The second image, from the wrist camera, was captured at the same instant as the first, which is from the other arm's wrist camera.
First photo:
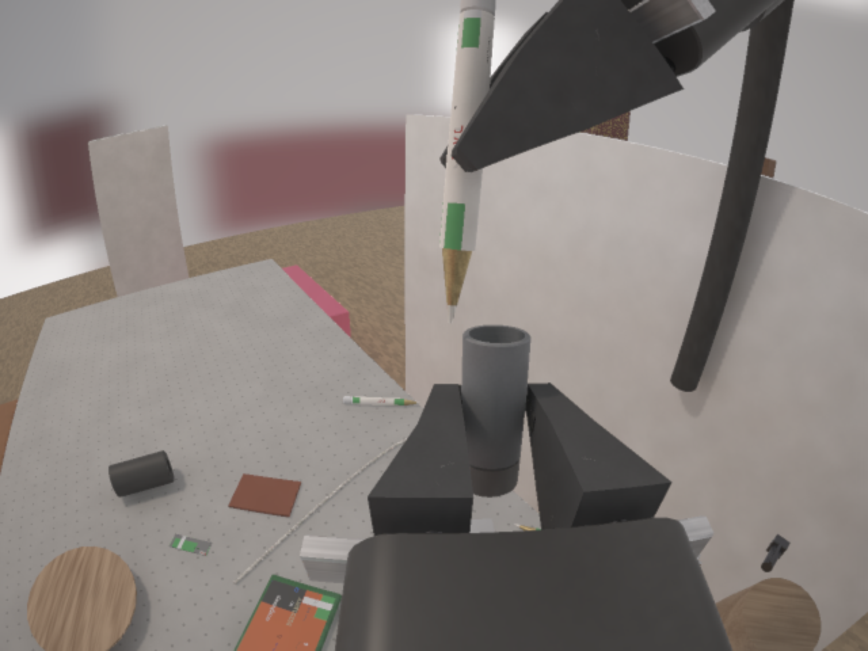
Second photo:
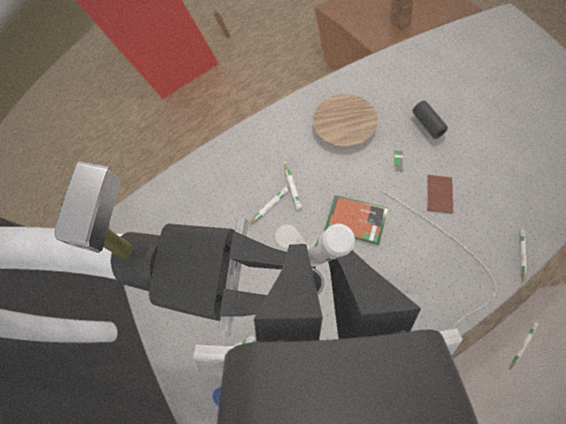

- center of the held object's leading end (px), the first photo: [450, 322]
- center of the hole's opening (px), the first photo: [496, 334]
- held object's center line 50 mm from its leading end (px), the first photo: [467, 129]
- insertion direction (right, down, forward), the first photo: [0.00, 0.96, 0.29]
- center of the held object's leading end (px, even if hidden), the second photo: [308, 260]
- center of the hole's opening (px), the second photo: [308, 282]
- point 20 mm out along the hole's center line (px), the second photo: [310, 279]
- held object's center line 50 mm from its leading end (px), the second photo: [319, 252]
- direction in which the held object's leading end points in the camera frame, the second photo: [-0.01, 0.22, 0.97]
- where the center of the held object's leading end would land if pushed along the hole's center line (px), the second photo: [307, 261]
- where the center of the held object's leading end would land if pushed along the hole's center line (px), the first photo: [450, 336]

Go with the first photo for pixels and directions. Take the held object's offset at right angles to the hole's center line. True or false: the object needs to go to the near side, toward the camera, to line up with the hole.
False

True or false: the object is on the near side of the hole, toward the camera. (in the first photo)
True

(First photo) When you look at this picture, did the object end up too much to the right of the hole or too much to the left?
left

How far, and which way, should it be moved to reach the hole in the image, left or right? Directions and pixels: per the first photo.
12 mm right

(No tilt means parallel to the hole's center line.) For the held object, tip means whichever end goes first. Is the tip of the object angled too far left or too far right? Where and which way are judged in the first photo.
Too far left

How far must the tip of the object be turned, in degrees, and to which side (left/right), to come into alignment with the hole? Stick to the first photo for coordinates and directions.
5 degrees, right

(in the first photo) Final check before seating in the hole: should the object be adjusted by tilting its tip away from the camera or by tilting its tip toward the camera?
It should be adjusted by tilting its tip 3° away from the camera.

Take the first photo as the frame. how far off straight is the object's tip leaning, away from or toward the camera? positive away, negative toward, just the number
-3°
